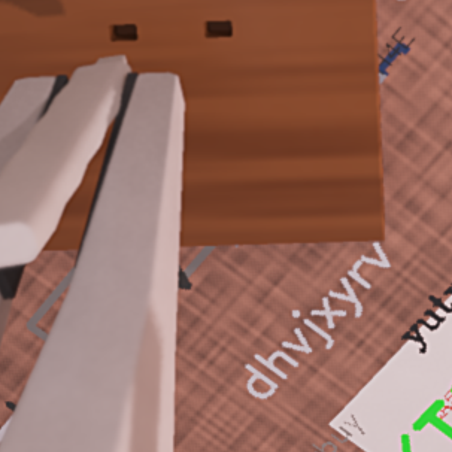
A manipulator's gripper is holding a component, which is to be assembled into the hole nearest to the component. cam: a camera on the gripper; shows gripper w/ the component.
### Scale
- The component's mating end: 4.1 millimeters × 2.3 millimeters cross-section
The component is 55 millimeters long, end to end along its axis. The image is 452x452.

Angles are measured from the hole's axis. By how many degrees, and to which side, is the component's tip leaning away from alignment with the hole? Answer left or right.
4 degrees, left

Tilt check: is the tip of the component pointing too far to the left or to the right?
left

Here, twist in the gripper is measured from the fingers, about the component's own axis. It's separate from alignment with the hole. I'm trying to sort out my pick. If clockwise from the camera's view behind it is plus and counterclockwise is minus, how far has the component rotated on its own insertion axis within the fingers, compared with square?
-6°

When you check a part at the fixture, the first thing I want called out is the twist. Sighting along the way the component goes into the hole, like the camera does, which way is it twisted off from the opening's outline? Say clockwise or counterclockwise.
counterclockwise

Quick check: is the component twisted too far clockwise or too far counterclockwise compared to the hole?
counterclockwise

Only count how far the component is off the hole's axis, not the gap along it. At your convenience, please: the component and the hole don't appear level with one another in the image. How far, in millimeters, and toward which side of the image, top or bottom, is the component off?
Toward the bottom, 2.2 mm

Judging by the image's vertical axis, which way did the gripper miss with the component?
Down

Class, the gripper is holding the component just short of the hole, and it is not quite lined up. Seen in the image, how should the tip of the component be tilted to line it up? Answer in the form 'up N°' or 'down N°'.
down 2°

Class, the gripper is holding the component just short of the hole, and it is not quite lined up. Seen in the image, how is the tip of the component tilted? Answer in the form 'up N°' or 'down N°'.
up 2°

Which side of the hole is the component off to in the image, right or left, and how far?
Right, 1.0 mm
